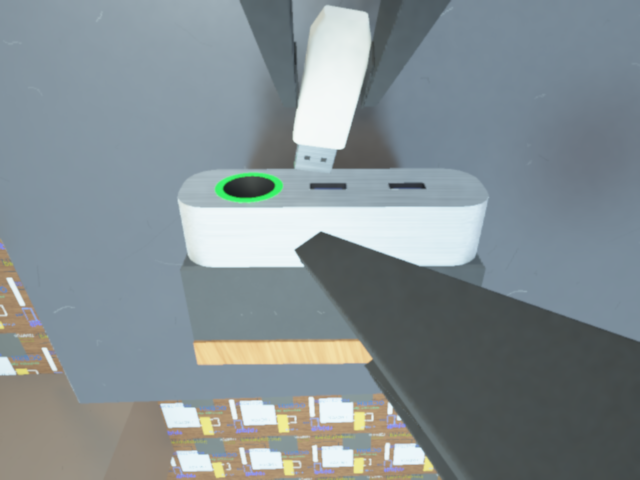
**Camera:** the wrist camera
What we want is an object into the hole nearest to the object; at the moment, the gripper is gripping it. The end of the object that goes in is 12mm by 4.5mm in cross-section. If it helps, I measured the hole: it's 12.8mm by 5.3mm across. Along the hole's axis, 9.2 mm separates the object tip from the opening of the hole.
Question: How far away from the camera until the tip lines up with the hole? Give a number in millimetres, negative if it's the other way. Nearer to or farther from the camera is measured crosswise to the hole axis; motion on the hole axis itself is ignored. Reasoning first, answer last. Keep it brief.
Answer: Tip at (312, 167), hole at (328, 186)
Gap along the axis ≈ 9.2 mm
Pushed straight in, it lands at (312, 192)
Its miss has a component of 5.8 px toward the camera
Scale that way ≈ 1.28 px/mm
Offset = 5.8 / 1.28 = 4.5 mm
Answer: 4.5
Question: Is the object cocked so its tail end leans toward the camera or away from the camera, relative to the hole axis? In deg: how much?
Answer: Toward, 20°
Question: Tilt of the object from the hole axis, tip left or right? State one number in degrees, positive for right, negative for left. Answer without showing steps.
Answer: -10
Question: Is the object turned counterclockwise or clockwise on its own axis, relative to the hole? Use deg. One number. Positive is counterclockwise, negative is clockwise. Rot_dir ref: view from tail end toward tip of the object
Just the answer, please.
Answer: 1
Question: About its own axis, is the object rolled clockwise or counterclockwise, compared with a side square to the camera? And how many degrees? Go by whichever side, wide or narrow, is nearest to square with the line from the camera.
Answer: Counterclockwise, 8°
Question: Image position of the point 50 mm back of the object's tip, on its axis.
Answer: (345, 19)
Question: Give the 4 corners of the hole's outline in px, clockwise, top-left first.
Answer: (310, 183), (346, 183), (346, 189), (309, 189)
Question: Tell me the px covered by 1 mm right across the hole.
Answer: 2.9
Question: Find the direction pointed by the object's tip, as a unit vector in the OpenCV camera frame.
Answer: [-0.17, 0.61, 0.78]
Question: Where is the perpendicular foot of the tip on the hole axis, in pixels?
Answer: (328, 161)
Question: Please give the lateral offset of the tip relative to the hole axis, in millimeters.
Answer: 7.0 mm
